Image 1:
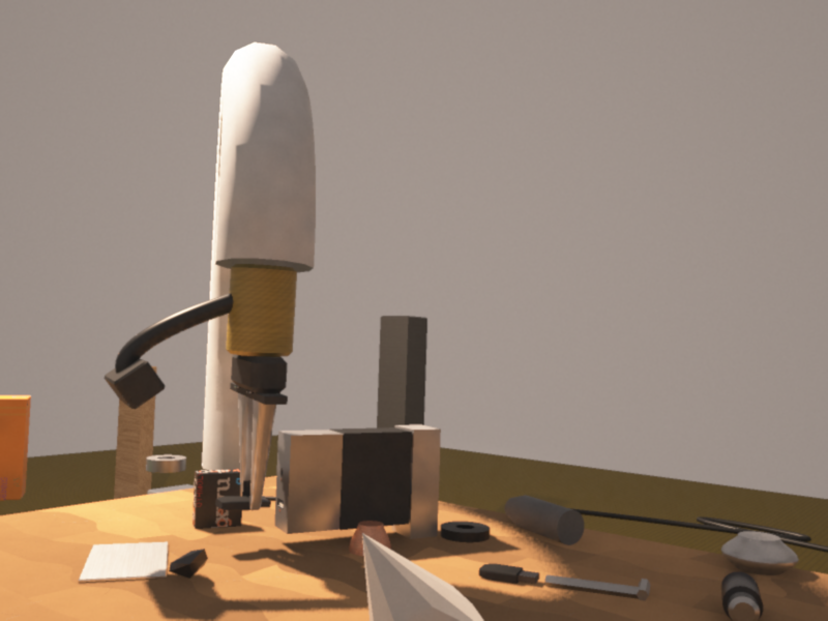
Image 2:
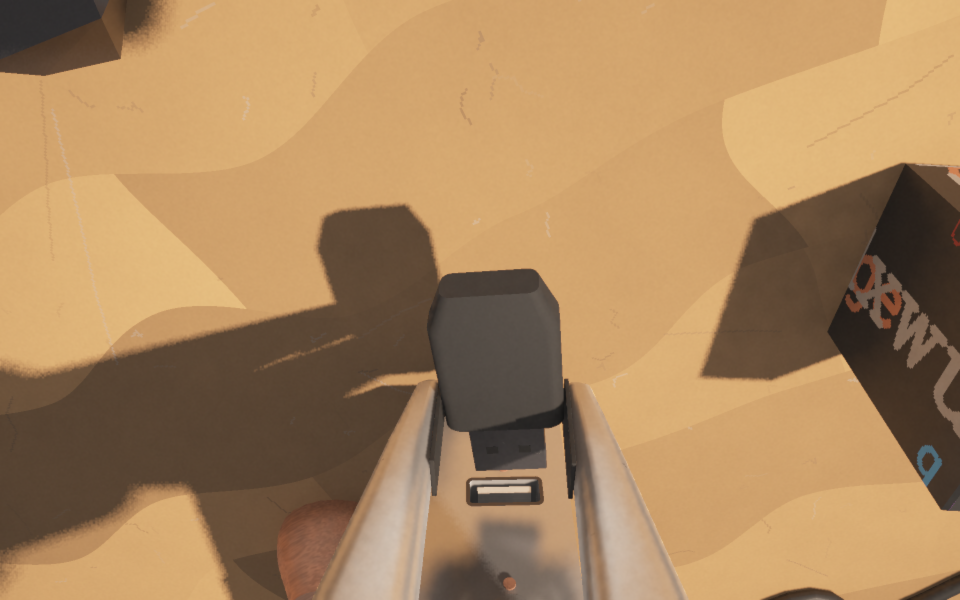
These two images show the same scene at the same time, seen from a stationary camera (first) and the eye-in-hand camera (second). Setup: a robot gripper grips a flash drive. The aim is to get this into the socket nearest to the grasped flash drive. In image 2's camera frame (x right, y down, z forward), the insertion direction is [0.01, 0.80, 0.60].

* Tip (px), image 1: (267, 502)
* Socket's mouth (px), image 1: (280, 503)
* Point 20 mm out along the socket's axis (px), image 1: (254, 505)
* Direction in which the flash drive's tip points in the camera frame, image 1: [0.83, 0.12, 0.55]
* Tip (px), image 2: (511, 459)
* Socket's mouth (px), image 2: (504, 491)
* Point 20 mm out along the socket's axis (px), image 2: (505, 412)
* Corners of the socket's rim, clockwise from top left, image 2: (469, 480), (538, 479), (540, 501), (469, 503)
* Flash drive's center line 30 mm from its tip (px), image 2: (494, 330)
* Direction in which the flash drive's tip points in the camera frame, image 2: [0.10, 0.76, 0.65]
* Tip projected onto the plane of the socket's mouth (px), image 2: (510, 495)
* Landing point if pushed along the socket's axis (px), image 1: (280, 501)
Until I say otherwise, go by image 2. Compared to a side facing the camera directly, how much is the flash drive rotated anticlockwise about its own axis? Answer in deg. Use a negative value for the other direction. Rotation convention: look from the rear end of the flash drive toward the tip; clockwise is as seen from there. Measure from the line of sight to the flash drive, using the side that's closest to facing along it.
-6
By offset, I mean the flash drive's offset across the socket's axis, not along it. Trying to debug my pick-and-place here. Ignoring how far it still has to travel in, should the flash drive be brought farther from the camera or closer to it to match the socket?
Farther
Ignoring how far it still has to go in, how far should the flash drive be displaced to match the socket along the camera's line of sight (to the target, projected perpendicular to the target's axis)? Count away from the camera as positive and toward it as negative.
+0.9 mm
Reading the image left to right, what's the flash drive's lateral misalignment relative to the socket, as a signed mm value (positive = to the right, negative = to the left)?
+1.0 mm
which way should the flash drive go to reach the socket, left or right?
left
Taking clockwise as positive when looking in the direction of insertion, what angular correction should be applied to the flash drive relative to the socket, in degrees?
-3°
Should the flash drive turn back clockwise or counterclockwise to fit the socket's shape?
counterclockwise
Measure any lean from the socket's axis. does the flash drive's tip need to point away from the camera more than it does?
no
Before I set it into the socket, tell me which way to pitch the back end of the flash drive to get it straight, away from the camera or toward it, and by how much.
Away from the camera by 4°
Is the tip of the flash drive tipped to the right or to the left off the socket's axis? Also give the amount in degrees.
Right, 5 degrees
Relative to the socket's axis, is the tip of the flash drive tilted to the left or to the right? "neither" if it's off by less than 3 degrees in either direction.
Right
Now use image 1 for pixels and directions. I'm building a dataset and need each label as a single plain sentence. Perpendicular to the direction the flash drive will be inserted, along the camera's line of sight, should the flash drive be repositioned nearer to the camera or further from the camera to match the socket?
It should be repositioned nearer to the camera.
